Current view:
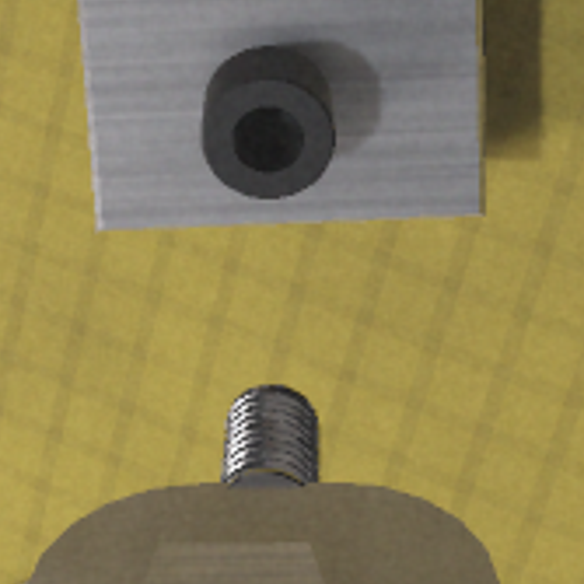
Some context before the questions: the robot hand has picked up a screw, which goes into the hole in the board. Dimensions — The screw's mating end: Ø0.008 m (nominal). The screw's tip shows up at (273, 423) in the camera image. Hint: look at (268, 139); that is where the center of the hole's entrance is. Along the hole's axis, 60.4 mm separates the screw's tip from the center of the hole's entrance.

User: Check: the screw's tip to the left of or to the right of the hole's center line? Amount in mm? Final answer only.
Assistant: right, 0.5 mm
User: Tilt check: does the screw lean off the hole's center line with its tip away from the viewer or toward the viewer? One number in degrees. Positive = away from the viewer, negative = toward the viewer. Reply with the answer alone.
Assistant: 0.8
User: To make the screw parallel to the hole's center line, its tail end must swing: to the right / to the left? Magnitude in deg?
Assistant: right, 2.0°
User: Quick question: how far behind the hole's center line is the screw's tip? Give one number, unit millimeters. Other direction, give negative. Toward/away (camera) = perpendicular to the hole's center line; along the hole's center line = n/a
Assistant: -3.3
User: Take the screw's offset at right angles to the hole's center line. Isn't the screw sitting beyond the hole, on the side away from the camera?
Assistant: No
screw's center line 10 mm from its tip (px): (268, 498)
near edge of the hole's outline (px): (268, 106)
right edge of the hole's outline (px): (304, 139)
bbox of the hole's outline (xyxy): [231, 106, 304, 172]
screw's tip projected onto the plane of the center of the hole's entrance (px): (272, 113)
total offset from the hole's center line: 3.4 mm
